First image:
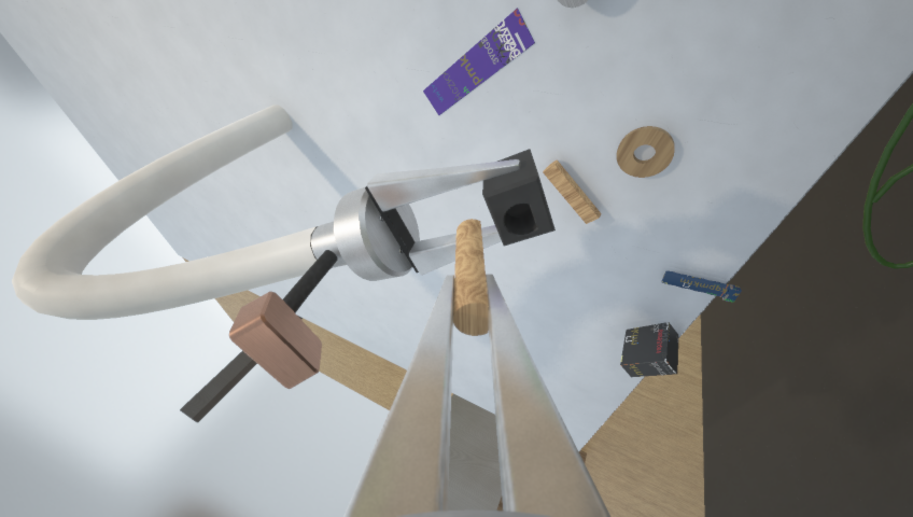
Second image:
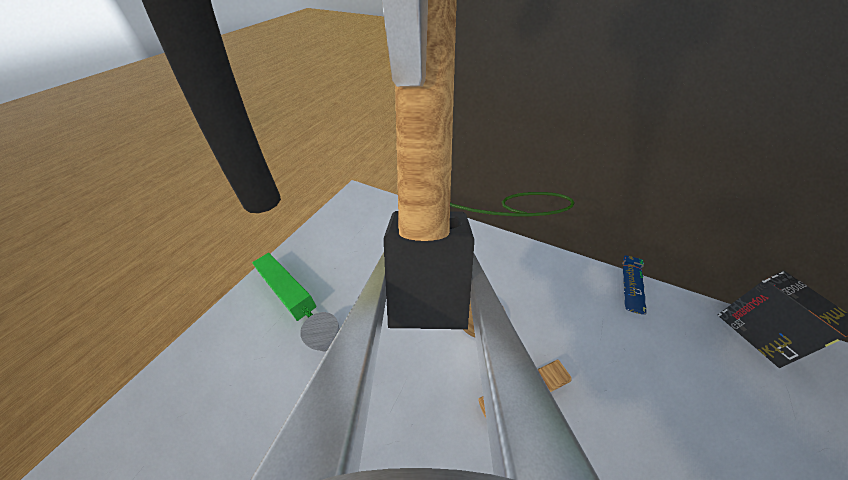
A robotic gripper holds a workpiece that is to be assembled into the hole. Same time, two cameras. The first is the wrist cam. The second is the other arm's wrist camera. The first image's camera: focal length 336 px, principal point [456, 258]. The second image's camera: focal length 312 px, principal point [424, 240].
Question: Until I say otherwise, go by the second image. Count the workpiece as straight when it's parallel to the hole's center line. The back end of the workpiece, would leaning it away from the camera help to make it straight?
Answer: No

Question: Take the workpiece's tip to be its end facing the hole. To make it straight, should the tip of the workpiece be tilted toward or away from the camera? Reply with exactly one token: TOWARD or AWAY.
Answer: AWAY

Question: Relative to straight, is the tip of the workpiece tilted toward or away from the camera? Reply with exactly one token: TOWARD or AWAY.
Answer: TOWARD

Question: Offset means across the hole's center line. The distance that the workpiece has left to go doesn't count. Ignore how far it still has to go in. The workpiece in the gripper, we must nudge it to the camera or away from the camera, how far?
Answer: Away from the camera, 34 mm.

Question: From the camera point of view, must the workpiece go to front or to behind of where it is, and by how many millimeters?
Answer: To behind, 34 mm

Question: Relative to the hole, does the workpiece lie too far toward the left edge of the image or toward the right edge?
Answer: It lies too far toward the left edge.

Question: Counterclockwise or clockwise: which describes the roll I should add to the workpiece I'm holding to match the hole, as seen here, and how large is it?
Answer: Counterclockwise, 20.8°.

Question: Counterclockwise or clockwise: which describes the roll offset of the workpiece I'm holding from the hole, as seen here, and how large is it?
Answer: Clockwise, 20.8°.
